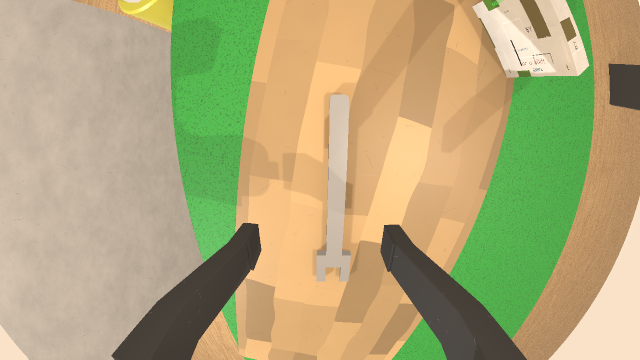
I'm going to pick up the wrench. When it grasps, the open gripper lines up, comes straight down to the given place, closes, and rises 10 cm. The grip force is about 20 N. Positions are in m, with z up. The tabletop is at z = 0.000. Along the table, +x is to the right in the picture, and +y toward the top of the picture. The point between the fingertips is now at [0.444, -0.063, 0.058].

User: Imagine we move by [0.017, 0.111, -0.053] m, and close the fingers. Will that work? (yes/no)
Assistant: no

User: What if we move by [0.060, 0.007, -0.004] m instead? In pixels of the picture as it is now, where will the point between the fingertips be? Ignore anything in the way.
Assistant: [401, 226]

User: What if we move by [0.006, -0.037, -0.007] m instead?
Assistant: [328, 271]

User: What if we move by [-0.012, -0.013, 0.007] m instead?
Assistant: [303, 259]

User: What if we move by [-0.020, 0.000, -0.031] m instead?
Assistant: [296, 218]

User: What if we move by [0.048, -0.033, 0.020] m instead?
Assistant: [386, 289]

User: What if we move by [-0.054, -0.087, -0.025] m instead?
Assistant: [267, 295]

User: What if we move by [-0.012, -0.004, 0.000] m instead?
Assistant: [304, 243]

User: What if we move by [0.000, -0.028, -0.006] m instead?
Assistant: [320, 264]
